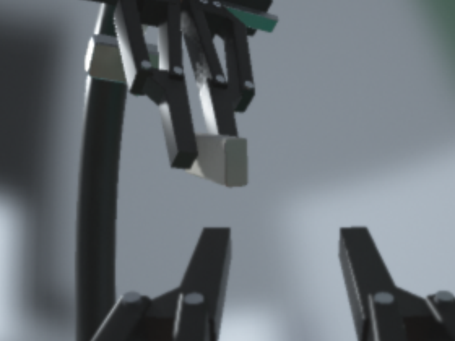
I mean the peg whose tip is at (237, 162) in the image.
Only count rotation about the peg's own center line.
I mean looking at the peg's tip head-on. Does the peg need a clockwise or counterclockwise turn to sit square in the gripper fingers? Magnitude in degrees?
Clockwise, 10 degrees

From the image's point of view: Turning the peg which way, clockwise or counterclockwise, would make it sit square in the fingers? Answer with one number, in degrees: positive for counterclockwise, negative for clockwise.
-10

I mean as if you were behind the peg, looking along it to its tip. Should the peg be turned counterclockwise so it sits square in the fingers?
Yes
